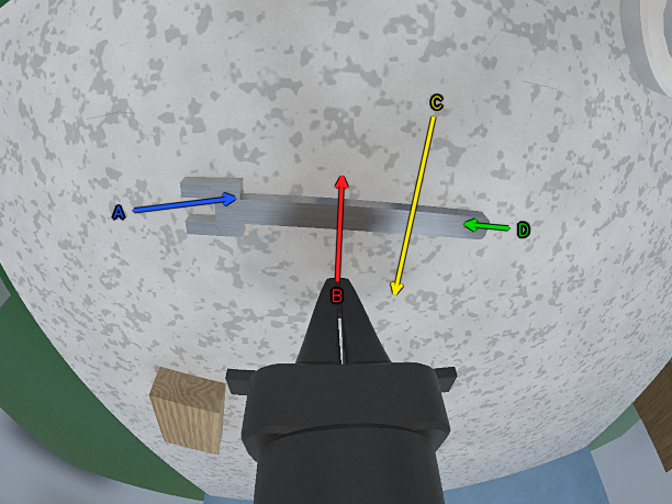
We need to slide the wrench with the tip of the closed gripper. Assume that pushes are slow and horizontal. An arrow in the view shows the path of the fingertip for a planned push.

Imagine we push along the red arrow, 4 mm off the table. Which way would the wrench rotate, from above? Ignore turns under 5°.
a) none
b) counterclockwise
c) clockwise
b
